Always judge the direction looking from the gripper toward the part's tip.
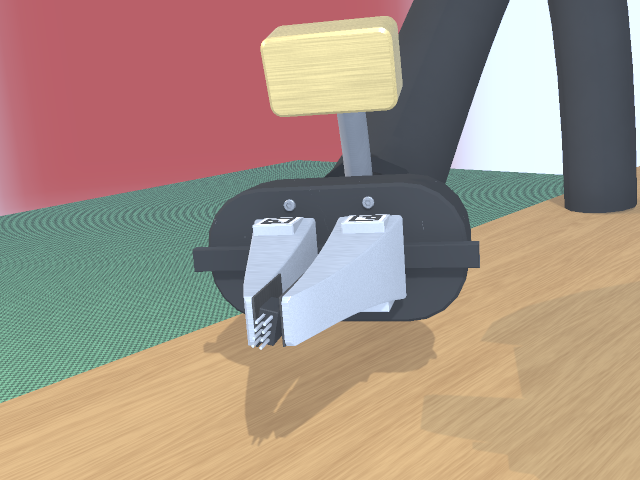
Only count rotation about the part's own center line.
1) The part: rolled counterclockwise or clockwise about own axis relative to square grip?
counterclockwise
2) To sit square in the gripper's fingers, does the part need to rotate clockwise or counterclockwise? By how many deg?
clockwise, 13.7°
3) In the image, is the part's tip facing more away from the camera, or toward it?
toward
